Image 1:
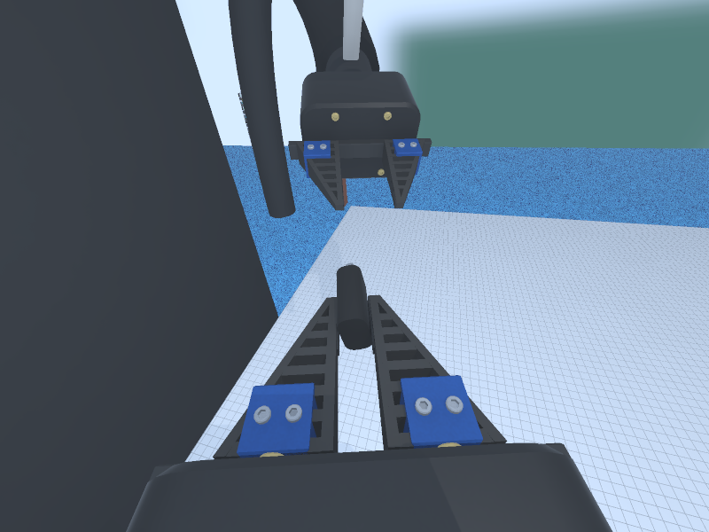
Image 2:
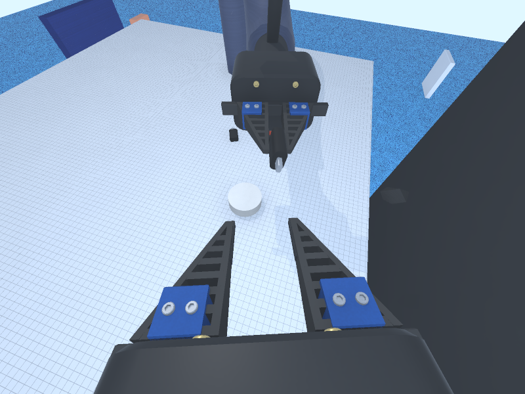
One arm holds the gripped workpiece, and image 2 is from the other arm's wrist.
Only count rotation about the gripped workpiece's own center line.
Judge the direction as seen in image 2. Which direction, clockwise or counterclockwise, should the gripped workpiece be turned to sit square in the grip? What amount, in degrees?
counterclockwise, 11.6°
